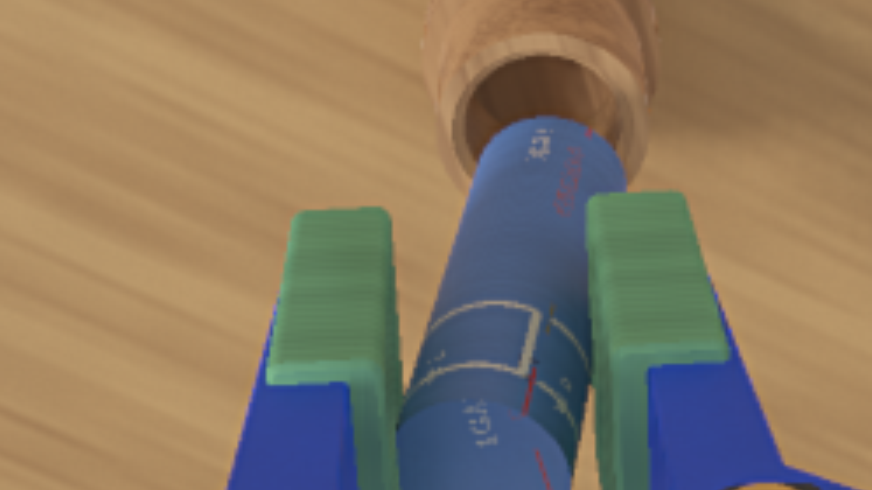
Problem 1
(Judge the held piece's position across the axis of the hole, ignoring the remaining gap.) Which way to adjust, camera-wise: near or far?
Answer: Near.

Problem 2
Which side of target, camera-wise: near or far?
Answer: Far.

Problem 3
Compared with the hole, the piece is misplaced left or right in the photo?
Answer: Right

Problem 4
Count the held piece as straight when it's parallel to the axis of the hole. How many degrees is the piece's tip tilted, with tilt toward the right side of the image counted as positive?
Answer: 8°
